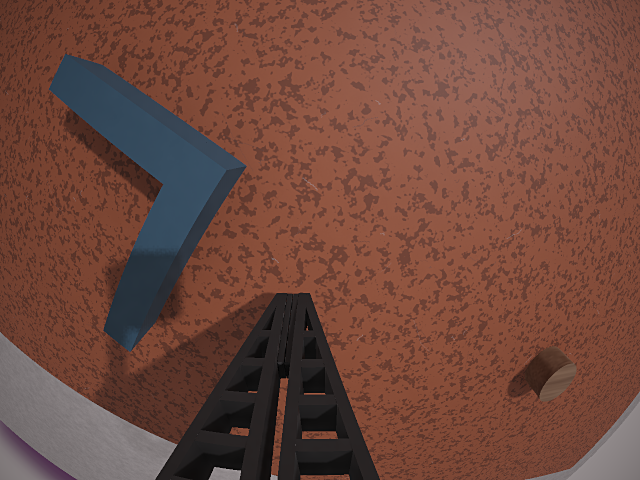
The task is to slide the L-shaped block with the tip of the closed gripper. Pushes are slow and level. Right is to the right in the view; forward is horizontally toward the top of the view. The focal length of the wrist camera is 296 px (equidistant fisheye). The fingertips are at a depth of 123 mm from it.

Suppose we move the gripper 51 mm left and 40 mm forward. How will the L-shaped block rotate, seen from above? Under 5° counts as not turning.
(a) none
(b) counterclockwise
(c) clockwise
a

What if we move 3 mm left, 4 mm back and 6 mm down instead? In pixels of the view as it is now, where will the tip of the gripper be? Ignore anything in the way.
(287, 302)
